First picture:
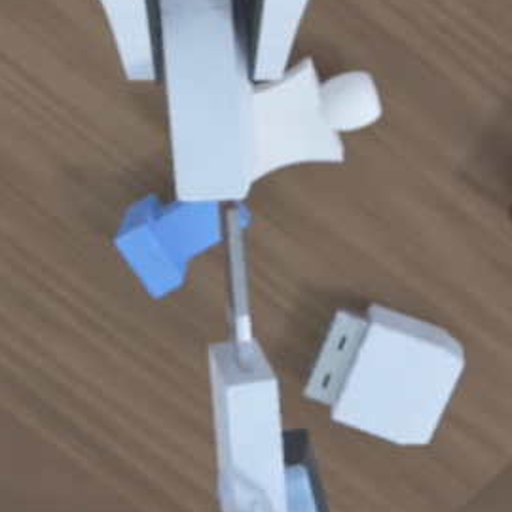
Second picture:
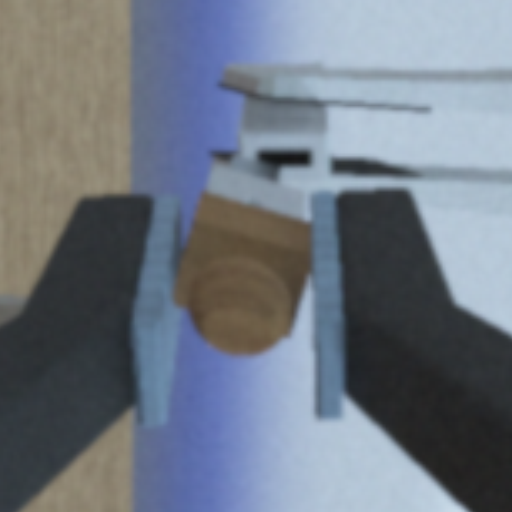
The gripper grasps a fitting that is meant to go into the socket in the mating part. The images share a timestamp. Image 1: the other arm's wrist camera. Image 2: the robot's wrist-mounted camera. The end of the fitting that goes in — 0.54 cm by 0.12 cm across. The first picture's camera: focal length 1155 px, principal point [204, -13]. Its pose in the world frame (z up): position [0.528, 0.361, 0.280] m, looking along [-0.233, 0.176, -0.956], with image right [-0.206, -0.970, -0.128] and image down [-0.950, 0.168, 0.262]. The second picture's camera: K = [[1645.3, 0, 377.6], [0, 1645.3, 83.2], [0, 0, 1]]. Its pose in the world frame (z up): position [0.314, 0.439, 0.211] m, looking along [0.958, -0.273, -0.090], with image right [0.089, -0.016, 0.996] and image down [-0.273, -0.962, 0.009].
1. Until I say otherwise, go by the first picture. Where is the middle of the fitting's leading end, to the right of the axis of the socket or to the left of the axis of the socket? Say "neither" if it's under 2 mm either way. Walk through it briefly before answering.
Tip at [228, 201], socket at [219, 184]
Gap along the axis ≈ 2.6 mm
Pushed straight in, it lands at [225, 174]
Its miss has a component of 6.7 px to the right
Scale that way ≈ 10.91 px/mm
Offset = 6.7 / 10.91 = 0.6 mm
So: neither
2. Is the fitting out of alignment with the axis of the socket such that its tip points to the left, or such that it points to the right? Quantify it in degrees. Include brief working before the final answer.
Tip at [228, 201]
20 mm back along its center line: [244, 404]
If it were straight, that would be at [244, 404]
The difference has a component of 0.0 px to the right
At about 10.5 px/mm, that's 0.0 / 10.5 = 0.0 mm
Its tail end leans asin(0.0 / 20) = 0° that way
So: 0°
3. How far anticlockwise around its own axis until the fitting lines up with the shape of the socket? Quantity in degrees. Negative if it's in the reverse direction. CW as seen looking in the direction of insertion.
18
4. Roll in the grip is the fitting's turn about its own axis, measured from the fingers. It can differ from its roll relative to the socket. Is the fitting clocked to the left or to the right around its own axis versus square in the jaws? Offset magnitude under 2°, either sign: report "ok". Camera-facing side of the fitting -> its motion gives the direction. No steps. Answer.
Right
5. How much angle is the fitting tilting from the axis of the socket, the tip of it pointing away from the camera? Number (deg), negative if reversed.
0
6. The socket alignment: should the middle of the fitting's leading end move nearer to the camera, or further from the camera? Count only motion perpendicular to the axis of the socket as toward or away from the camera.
Nearer
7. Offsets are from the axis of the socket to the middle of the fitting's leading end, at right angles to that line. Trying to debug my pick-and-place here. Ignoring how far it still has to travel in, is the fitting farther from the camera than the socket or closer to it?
Farther
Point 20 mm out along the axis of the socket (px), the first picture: [237, 394]
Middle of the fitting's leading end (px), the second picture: [255, 165]
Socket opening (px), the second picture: [284, 158]
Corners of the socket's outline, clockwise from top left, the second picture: [256, 150], [311, 149], [311, 166], [257, 167]
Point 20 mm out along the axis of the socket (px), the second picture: [282, 201]
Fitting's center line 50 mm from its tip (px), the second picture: [240, 300]
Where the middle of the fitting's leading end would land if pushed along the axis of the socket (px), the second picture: [256, 160]
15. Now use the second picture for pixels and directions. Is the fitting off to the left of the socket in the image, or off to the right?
It's off to the left.
